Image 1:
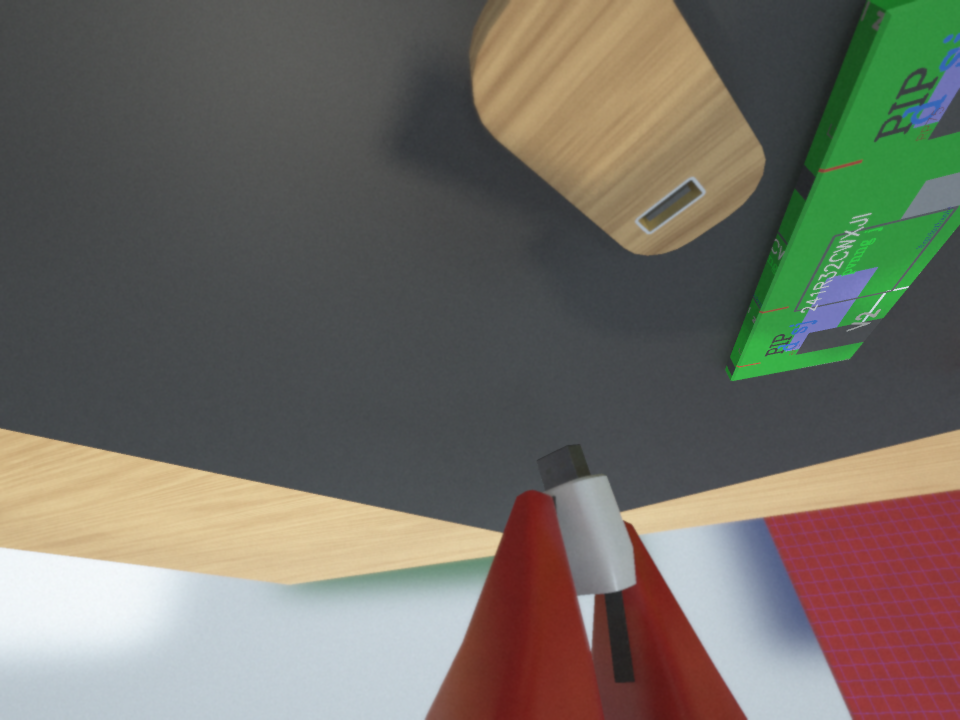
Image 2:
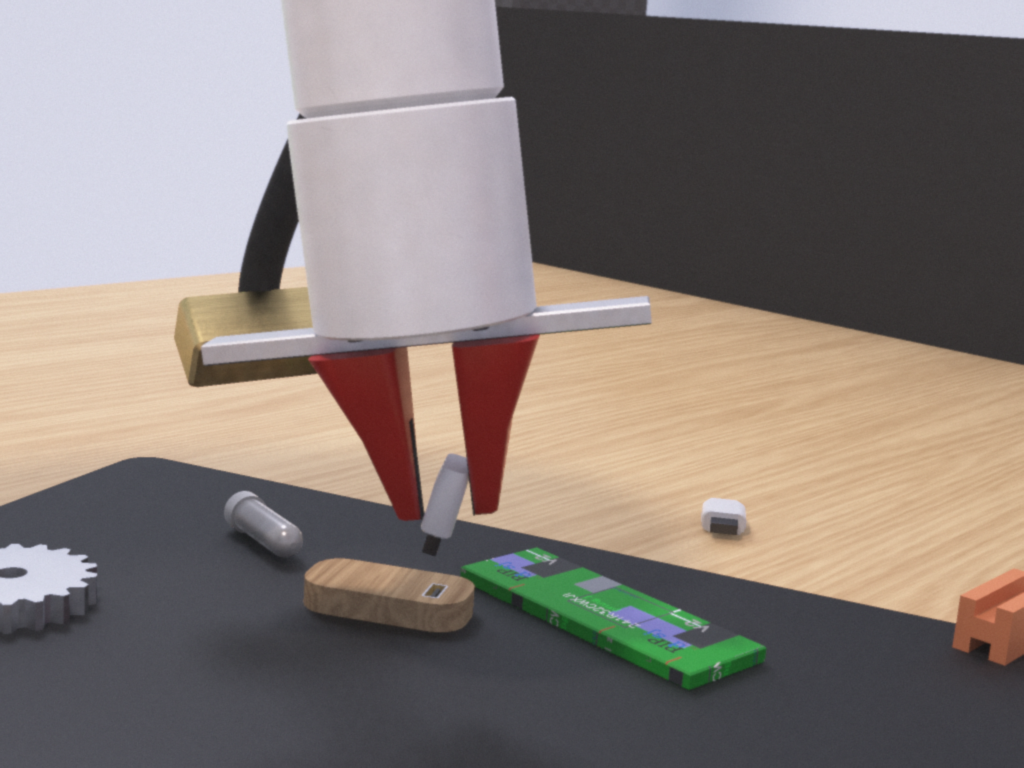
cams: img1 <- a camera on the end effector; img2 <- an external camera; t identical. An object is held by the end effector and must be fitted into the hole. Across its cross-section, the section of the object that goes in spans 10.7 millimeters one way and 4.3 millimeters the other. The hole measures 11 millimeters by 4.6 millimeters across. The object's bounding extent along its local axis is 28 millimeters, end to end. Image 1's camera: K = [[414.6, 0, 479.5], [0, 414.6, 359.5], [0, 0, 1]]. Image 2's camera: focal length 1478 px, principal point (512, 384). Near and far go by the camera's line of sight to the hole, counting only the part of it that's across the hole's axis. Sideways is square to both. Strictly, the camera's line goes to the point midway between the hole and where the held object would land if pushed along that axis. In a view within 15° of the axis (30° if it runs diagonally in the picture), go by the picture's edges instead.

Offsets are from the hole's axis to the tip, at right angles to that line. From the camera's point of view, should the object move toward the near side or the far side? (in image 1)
Toward the near side.
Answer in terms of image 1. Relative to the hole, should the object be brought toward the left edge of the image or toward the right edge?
It should be brought toward the right edge.
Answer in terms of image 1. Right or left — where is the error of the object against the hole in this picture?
Left
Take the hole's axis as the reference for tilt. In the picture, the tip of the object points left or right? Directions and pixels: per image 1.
left
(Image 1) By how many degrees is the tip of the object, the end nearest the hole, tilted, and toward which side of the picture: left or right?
5° to the left
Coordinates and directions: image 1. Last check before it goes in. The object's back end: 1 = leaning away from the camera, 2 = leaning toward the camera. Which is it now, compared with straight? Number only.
1
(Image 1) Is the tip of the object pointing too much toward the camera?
Yes
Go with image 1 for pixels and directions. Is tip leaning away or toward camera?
toward
